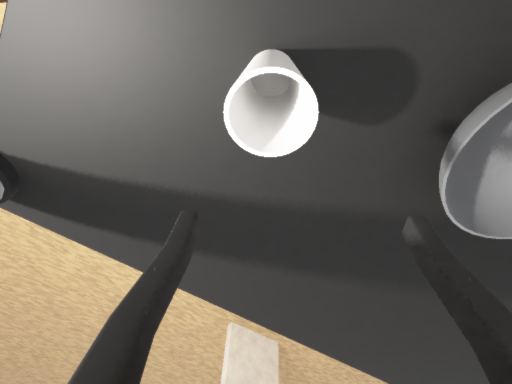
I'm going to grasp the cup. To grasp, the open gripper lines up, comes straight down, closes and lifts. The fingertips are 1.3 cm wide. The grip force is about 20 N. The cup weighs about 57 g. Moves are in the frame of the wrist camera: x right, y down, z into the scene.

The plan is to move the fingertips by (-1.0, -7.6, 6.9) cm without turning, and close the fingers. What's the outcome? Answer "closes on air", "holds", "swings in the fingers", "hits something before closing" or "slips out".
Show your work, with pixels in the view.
Open fingertips: (203, 109) and (342, 110)
Their height above the table: 8.4 cm
Way in: clear.
The fingers overlap it by 1.2 cm from their tips.
Width at the pads: 6.5 cm
Once gripped, the pads press on it head-on.
Weight: about 57 g
Center of mass: (270, 92), 0.4 cm horizontally from the middle of where it's gripped
The pads can hold that.
Answer: holds

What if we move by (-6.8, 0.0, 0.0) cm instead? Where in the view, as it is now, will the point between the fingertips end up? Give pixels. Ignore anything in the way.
(164, 222)

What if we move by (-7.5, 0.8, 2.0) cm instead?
(164, 232)

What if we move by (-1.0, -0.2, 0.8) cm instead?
(278, 217)

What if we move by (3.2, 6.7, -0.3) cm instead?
(364, 359)
